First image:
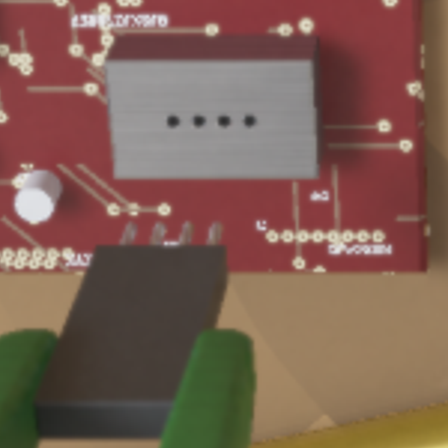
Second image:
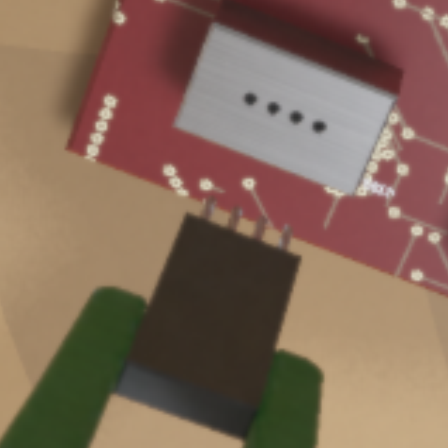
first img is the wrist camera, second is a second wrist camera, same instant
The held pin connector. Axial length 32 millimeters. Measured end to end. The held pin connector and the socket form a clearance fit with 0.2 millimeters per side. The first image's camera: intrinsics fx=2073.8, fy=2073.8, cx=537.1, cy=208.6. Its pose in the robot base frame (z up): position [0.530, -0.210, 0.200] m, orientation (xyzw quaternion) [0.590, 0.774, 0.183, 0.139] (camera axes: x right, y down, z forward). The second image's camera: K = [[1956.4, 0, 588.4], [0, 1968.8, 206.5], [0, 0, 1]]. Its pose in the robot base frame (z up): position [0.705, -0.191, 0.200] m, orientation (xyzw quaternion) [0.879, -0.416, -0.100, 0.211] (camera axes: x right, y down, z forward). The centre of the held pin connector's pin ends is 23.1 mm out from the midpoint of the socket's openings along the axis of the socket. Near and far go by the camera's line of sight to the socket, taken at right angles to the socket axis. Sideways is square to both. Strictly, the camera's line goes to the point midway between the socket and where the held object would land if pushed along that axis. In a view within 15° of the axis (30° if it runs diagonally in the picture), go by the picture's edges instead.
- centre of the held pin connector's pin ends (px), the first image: (174, 227)
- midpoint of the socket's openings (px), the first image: (211, 122)
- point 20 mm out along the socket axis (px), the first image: (180, 212)
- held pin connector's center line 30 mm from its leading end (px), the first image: (114, 406)
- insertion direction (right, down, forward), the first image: [0.00, -0.45, 0.89]
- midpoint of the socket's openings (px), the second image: (284, 113)
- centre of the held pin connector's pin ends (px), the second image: (250, 215)
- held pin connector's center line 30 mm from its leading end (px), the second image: (190, 386)
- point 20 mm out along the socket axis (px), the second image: (255, 199)
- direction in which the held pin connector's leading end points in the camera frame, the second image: [0.01, -0.45, 0.89]
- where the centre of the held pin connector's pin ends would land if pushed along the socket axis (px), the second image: (284, 114)
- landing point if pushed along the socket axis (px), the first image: (211, 121)
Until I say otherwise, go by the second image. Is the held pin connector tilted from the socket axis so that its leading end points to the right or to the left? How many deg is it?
0°
